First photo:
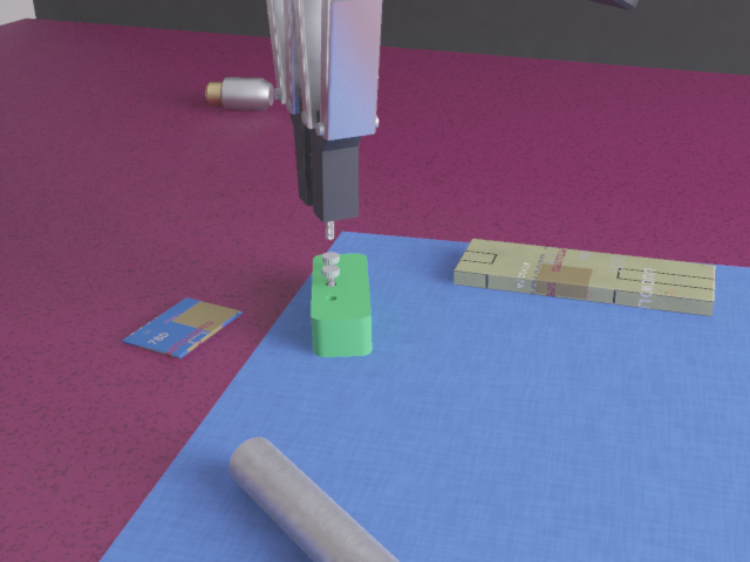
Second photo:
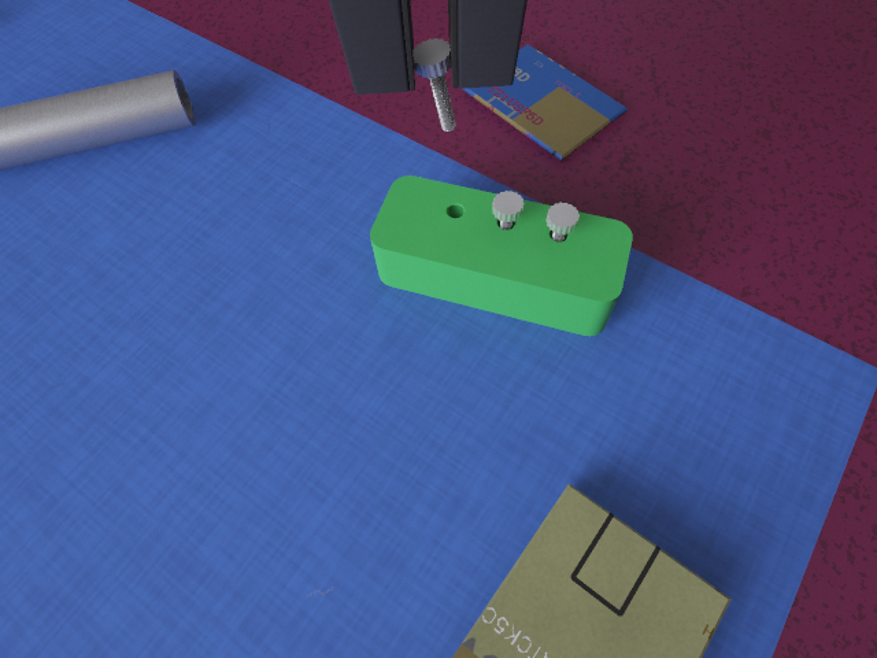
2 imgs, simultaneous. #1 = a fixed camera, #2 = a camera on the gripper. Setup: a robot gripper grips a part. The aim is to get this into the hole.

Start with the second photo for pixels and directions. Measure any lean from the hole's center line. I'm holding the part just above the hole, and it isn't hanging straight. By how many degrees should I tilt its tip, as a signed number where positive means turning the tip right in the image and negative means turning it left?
-9°
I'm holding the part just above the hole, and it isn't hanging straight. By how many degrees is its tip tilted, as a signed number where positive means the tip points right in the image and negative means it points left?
9°
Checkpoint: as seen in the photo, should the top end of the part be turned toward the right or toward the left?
right
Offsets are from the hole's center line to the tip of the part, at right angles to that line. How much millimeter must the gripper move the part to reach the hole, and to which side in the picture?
1 mm to the right
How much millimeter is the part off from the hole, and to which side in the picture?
1 mm to the left
